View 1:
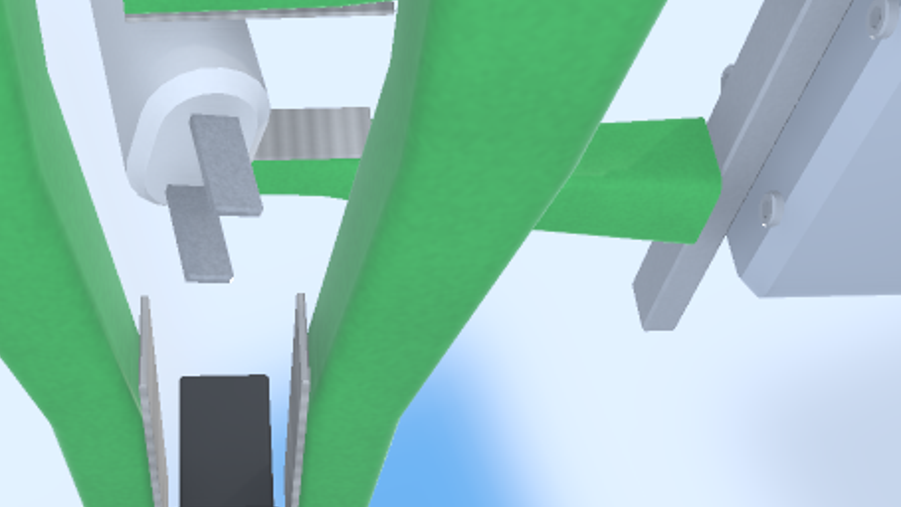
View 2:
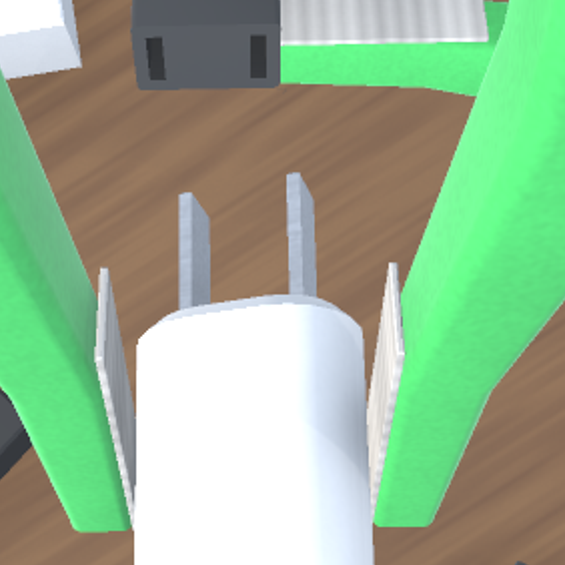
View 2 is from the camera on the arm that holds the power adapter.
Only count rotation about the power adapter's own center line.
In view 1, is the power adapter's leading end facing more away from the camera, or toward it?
toward
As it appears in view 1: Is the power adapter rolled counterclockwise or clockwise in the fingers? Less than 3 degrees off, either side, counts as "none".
clockwise
